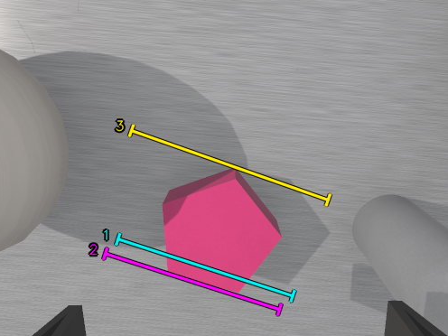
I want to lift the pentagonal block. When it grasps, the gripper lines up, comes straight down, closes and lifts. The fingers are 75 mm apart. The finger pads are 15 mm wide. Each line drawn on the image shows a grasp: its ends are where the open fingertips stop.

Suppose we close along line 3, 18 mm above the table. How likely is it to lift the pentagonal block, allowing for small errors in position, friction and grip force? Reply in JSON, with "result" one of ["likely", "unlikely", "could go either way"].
{"result": "unlikely"}
